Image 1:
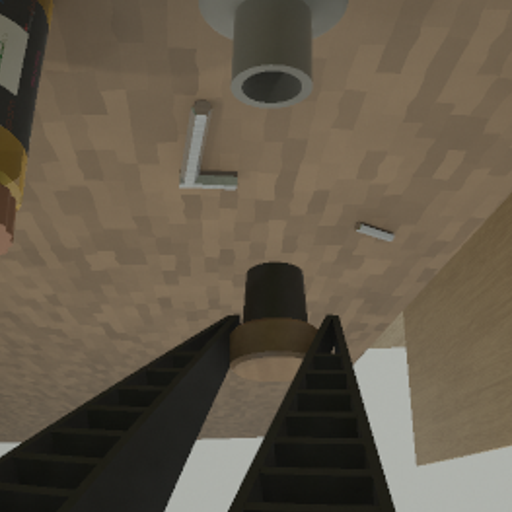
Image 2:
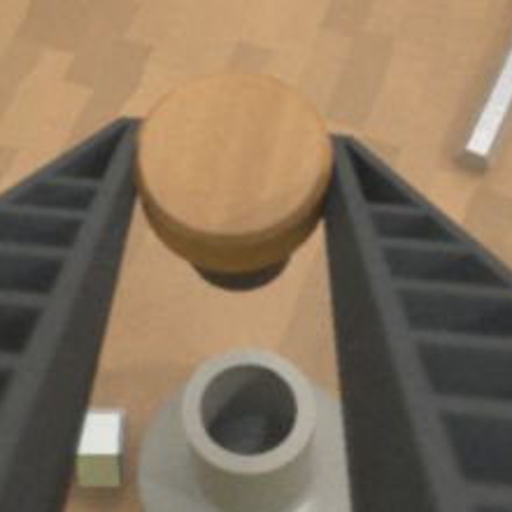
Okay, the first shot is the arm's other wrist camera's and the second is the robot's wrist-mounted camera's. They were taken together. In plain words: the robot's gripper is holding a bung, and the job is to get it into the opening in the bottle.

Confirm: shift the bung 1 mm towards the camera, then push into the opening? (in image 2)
Not yet. Tilt the bung's back end 7° away from the camera, pivoting on its tip. Then make that move, and push it straight in.
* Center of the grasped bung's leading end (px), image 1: (274, 274)
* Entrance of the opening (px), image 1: (271, 87)
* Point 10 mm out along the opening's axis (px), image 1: (271, 117)
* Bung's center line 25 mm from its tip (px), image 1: (276, 368)
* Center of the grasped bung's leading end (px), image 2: (239, 241)
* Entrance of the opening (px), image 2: (248, 408)
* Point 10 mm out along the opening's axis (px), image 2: (246, 385)
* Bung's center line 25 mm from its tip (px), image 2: (230, 152)
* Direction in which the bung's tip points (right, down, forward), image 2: [0.11, 0.45, 0.89]
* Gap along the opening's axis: 55 mm
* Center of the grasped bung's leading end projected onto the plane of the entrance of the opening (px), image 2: (248, 401)
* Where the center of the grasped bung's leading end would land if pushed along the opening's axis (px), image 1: (272, 89)

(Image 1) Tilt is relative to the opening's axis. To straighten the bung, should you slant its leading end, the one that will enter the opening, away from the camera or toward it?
toward

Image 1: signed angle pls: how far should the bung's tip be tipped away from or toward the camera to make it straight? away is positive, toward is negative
-7°
